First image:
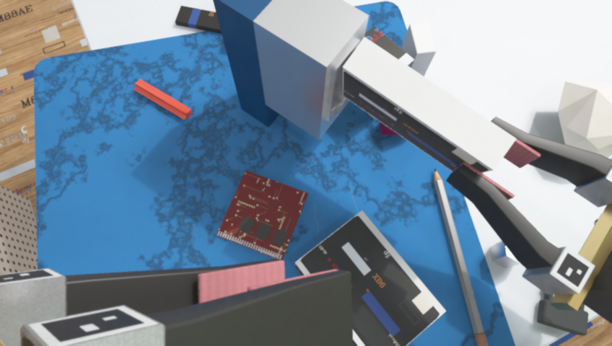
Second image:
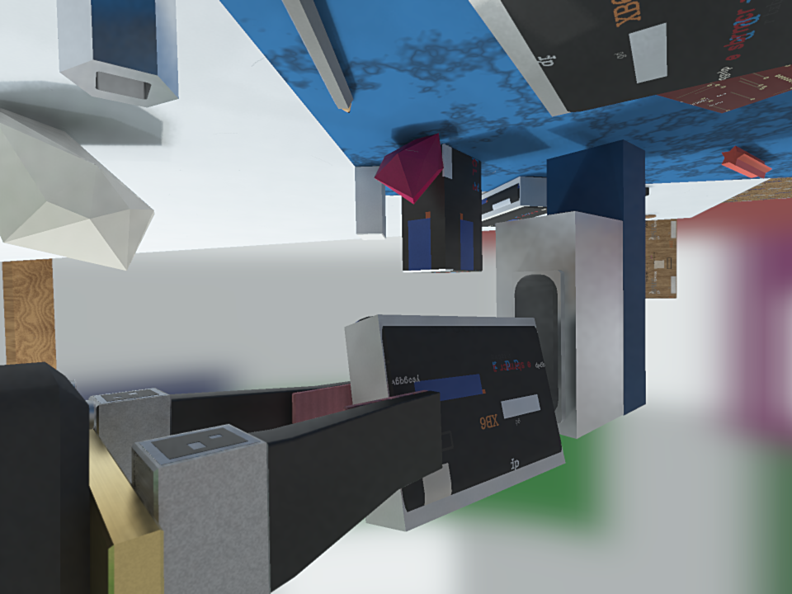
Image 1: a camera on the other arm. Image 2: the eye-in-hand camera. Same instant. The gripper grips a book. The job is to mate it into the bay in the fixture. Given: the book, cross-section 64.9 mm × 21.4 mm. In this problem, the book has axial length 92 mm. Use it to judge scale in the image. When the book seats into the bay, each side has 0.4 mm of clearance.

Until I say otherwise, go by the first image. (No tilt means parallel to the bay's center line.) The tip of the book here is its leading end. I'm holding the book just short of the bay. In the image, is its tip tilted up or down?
Up
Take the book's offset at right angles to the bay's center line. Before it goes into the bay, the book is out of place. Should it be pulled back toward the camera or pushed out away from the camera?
Pushed out
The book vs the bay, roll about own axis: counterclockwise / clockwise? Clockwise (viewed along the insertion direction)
Counterclockwise
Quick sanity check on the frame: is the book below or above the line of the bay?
Above
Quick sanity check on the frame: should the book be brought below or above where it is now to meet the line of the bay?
Below
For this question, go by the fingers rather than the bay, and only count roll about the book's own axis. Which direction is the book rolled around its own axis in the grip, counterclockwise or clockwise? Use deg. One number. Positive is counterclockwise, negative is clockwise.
12
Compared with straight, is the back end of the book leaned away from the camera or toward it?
Away from the camera
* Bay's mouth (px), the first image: [343, 85]
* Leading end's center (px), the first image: [352, 70]
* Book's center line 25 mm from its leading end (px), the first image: [387, 94]
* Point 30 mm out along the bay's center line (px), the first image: [383, 110]
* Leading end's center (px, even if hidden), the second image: [530, 388]
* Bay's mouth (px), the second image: [535, 344]
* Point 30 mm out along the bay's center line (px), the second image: [496, 352]
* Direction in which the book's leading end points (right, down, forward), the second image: [0.76, 0.04, 0.65]
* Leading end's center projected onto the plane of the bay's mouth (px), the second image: [534, 387]
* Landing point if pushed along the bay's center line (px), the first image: [347, 66]
